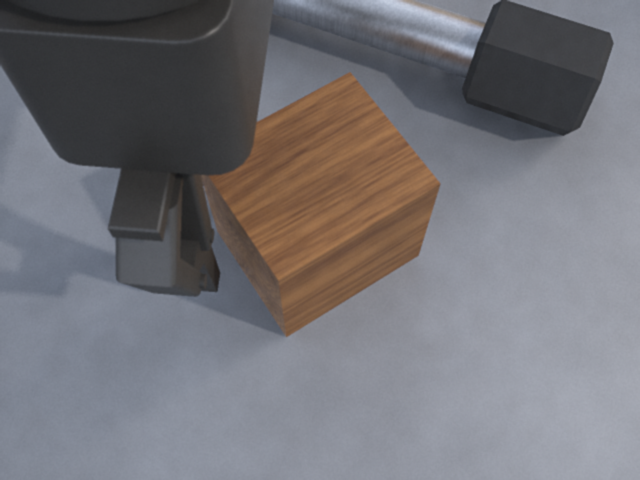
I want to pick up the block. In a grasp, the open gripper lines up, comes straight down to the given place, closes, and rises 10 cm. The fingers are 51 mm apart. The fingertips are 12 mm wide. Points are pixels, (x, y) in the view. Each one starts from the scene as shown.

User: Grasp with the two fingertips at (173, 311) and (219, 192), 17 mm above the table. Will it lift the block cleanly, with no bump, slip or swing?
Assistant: No

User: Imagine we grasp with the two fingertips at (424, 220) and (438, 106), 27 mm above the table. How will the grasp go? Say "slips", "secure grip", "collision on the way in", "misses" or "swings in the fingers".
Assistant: collision on the way in

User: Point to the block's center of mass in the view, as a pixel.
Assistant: (317, 210)
